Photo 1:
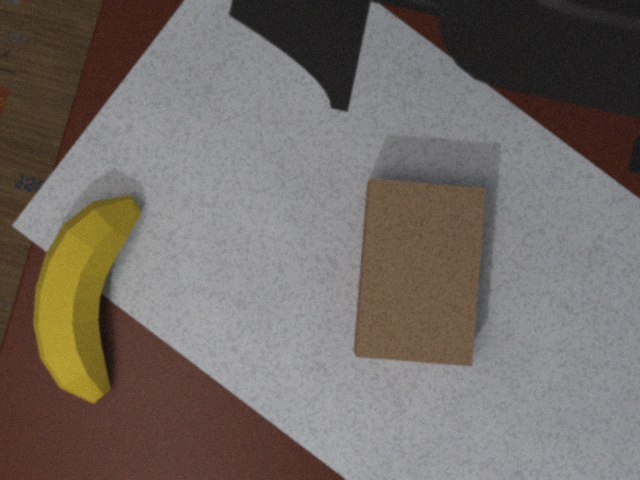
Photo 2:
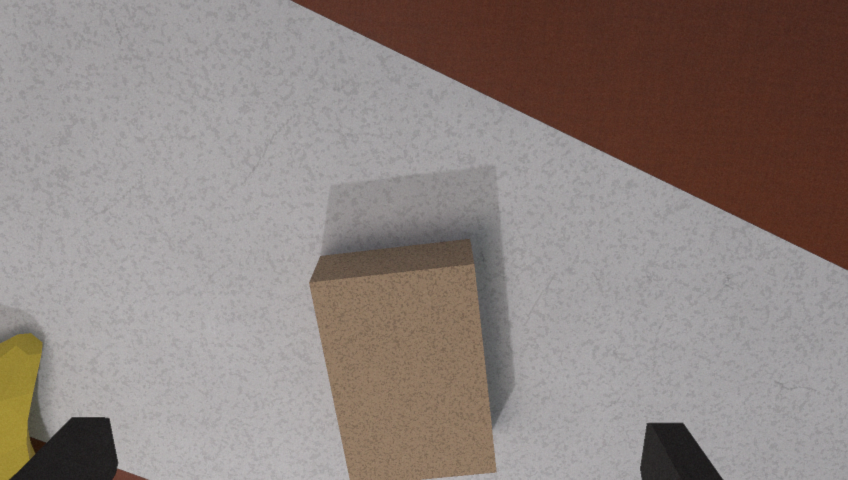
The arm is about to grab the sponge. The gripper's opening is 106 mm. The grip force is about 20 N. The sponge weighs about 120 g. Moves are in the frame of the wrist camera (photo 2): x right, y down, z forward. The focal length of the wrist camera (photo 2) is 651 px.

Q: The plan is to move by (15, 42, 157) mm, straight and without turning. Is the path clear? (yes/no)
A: yes

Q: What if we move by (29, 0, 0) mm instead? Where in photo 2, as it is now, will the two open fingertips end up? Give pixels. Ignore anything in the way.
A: (258, 440) and (788, 446)

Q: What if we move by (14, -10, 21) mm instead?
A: (216, 370) and (672, 374)

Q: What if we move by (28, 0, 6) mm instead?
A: (259, 431) and (764, 436)
